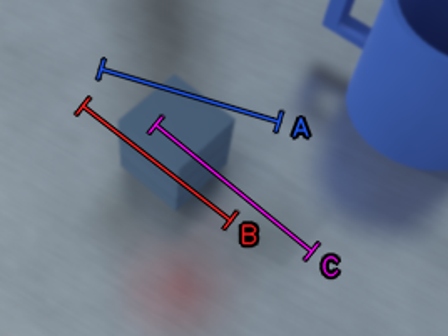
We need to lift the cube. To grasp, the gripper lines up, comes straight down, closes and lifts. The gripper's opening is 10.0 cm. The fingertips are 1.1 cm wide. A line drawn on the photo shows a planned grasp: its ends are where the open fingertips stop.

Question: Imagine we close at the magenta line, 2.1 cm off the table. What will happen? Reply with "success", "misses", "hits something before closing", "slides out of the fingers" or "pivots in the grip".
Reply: hits something before closing
